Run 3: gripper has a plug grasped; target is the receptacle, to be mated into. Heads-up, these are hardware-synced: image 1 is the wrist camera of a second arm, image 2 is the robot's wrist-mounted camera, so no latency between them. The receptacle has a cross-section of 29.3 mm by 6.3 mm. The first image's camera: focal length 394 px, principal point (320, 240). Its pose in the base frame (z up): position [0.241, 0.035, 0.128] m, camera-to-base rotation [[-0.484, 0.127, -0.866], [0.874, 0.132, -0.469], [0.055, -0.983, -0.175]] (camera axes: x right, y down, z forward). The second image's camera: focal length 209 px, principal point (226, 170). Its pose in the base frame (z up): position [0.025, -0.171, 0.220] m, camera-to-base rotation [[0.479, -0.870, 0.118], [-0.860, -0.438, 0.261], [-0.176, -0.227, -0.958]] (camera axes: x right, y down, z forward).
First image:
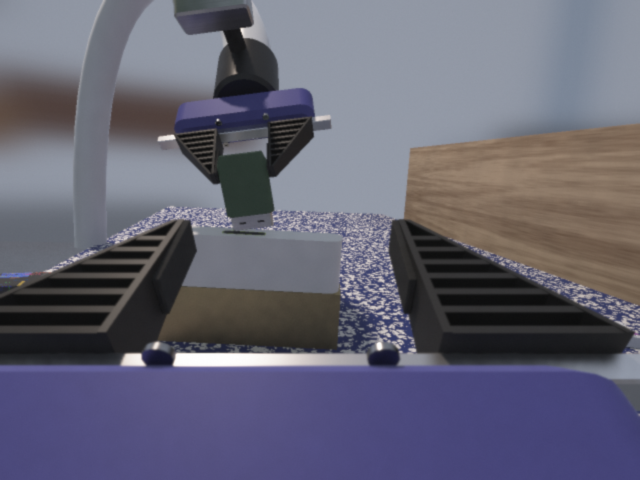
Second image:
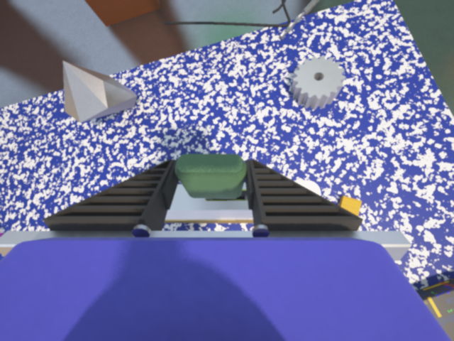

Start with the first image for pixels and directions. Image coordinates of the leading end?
(253, 227)

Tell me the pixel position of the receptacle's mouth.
(244, 232)

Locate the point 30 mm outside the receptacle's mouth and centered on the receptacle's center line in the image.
(243, 190)

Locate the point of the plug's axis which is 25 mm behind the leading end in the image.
(247, 192)

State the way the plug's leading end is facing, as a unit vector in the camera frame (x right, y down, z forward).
[0.12, 0.94, 0.32]

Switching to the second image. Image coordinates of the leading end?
(215, 194)

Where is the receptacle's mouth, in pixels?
(226, 195)

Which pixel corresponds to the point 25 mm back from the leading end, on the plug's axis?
(213, 182)

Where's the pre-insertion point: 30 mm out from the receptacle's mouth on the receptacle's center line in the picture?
(217, 180)

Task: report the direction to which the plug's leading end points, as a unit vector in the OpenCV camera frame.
[0.00, 0.38, 0.93]

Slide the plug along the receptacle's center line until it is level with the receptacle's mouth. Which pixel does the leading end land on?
(217, 196)

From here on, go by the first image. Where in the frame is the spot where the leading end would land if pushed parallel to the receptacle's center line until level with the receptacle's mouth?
(253, 233)

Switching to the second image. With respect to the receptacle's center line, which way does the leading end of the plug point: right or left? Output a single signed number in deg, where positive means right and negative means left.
-10.0

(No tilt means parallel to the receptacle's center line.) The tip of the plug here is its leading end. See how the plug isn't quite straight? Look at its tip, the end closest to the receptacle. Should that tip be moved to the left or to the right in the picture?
Right

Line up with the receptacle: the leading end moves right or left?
right

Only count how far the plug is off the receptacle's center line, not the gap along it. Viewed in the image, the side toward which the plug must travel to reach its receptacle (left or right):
Right

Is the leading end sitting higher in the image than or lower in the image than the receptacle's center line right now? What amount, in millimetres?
0.4 mm lower
